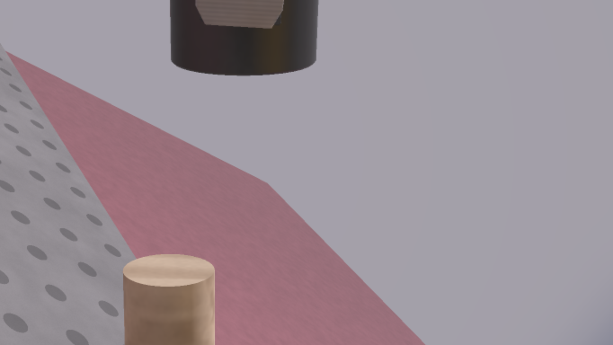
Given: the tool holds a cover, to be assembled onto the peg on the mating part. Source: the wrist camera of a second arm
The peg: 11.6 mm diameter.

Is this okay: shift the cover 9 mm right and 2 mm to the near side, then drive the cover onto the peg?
No. That move goes the wrong way. Tilt the cover's tail end 6.0° to the far side, pivoting on its leading end. Shift the cover 9 mm left and 2 mm to the near side. Then slide it straight on.
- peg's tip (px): (168, 269)
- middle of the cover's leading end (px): (242, 60)
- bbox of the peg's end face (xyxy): [122, 254, 214, 286]
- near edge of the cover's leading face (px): (246, 76)
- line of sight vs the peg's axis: 69.5°
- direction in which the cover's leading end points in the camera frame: [0.02, 0.95, 0.30]
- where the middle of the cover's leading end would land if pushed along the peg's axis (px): (241, 263)
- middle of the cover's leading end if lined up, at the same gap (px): (166, 63)
